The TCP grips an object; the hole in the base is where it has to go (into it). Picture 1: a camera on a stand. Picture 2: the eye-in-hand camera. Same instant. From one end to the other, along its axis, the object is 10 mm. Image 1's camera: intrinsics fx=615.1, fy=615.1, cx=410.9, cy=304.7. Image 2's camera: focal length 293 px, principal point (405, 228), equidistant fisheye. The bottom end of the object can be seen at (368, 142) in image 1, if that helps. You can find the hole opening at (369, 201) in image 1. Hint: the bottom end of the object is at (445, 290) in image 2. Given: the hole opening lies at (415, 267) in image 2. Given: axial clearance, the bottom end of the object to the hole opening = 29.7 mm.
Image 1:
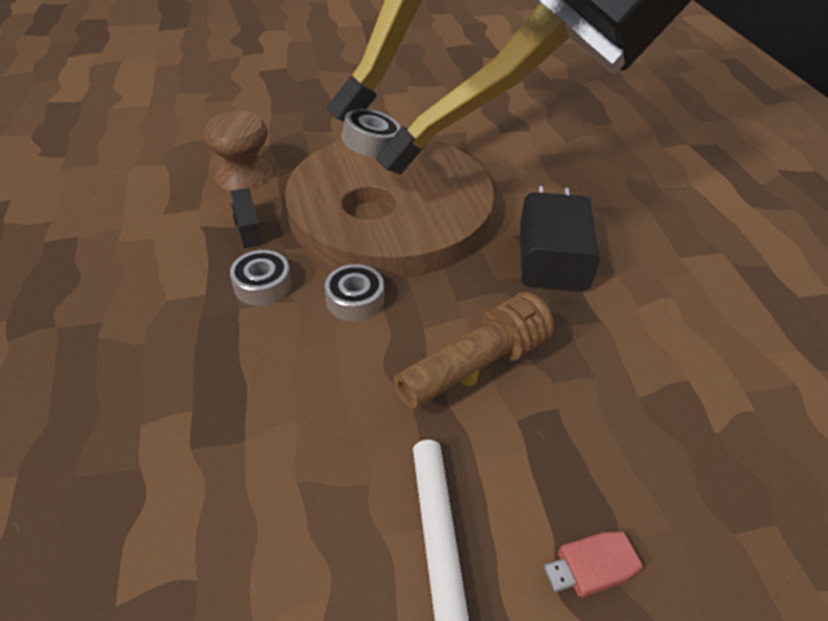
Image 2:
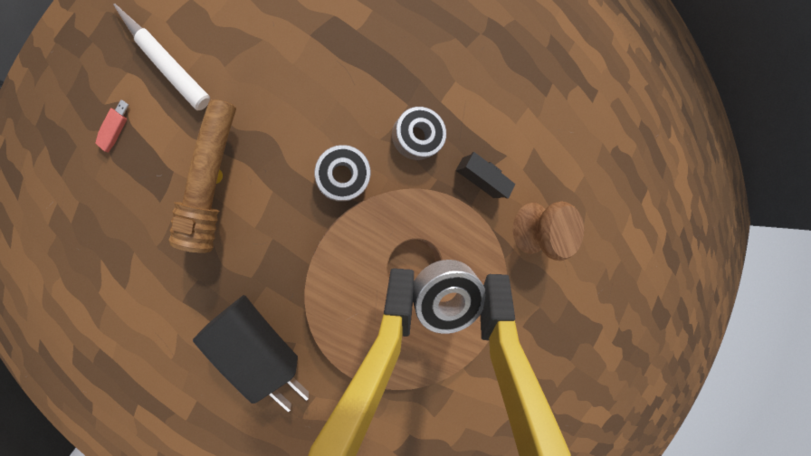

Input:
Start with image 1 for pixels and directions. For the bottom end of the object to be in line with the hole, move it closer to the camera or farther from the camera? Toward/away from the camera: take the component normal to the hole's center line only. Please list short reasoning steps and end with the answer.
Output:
Image 1: leading end at (368, 142), hole at (369, 201)
Image 2: leading end at (445, 290), hole at (415, 267)
Let g be the gap along the axis, d the offset away from image 1's camera, and s the offset to the right in image 1
s ≈ 0.7 mm
In image 1 it looks 26.1 mm out along the axis: 0.8 g + 0.6 d = 26.1
In image 2 it looks 13.7 mm out along the axis: 0.35 g + 0.92 d - 0.18 s = 13.7
Solving: g = 29.9 mm, d = 3.7 mm
=> Closer
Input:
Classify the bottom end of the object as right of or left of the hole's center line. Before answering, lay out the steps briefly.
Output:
Leading end at (368, 142), hole at (369, 201)
Gap along the axis ≈ 29.7 mm
Pushed straight in, it lands at (370, 197)
Its miss has a component of 1.5 px right
Scale that way ≈ 2.09 px/mm
Offset = 1.5 / 2.09 = 0.7 mm
=> Right
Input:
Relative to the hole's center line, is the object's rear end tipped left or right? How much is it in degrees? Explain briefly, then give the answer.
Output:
Leading end at (368, 142)
10 mm back along its center line: (373, 122)
If it were straight, that would be at (368, 122)
The difference has a component of 5.9 px right
At about 2.3 px/mm, that's 5.9 / 2.3 = 2.6 mm
Its rear end leans asin(2.6 / 10) = 15° that way, so its leading end points left
=> Right, 15°
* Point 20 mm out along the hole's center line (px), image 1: (367, 166)
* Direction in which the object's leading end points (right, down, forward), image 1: [-0.27, 0.72, 0.63]
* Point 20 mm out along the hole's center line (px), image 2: (430, 277)
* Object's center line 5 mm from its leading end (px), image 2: (448, 297)
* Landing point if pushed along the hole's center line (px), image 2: (420, 274)
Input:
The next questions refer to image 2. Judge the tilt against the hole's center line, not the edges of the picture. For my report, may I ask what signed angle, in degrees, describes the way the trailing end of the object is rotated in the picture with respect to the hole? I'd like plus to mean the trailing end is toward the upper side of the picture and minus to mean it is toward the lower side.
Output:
-13°
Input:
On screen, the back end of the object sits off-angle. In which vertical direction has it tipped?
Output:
Down
